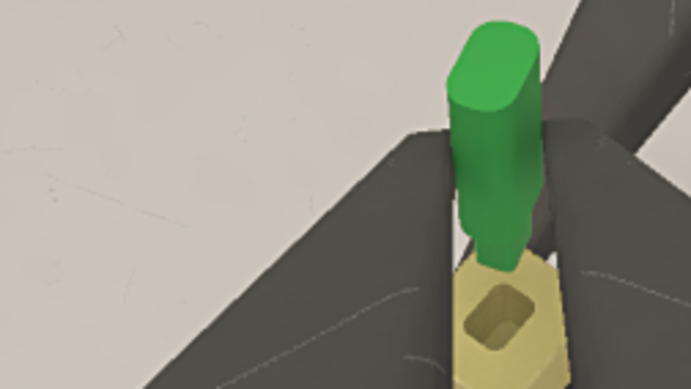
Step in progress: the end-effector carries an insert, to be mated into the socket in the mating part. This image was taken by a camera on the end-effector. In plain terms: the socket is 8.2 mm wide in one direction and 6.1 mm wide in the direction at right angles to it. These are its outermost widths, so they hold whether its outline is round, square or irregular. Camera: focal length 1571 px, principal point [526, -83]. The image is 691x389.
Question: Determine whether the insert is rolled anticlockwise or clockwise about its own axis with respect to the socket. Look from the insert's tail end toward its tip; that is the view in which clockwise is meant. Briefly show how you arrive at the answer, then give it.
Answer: Across its tip, its midline runs from [484, 239] to [524, 251]
Matched to the socket, that would run from [487, 234] to [521, 256]
So it's rolled about 18° anticlockwise
=> anticlockwise

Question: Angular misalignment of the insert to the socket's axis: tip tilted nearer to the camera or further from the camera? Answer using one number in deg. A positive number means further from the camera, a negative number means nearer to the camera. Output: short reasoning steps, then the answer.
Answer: If it were straight, the insert would be seen about 32° from end-on
It's seen about 34° from end-on
Its tail end leans 34 - 32 = 2° further from the camera, so its tip points nearer to the camera
=> -2

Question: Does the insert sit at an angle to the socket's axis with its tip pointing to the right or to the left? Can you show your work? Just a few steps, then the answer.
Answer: Tip at [504, 245]
30 mm back along its center line: [494, 82]
If it were straight, that would be at [487, 90]
The difference has a component of 8.3 px to the right
At about 9.63 px/mm, that's 8.3 / 9.63 = 0.9 mm
Its tail end leans asin(0.9 / 30) = 2° that way, so its tip points to the left
=> left

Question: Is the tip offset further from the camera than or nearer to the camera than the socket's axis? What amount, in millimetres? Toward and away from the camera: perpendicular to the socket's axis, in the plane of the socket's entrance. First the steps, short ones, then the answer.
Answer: Tip at [504, 245], socket at [499, 316]
Gap along the axis ≈ 7.5 mm
Pushed straight in, it lands at [508, 278]
Its miss has a component of 36.1 px further from the camera
Scale that way ≈ 7.41 px/mm
Offset = 36.1 / 7.41 = 4.9 mm
=> further, 4.9 mm

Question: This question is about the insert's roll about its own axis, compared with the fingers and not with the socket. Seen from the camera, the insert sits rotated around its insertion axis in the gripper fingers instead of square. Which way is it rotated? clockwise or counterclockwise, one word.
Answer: clockwise

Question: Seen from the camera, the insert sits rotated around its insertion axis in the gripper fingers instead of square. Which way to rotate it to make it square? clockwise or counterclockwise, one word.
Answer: counterclockwise

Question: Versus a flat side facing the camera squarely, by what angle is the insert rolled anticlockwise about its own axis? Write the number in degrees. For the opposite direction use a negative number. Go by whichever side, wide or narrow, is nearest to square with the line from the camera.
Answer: -24

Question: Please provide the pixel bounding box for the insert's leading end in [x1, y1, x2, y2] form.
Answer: [472, 215, 535, 276]

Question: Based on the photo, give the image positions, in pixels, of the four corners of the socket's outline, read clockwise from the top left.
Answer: [501, 278], [540, 305], [497, 355], [457, 327]

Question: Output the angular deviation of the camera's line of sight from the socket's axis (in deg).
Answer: 30°

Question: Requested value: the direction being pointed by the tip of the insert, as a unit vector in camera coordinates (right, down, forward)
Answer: [0.02, 0.71, 0.70]
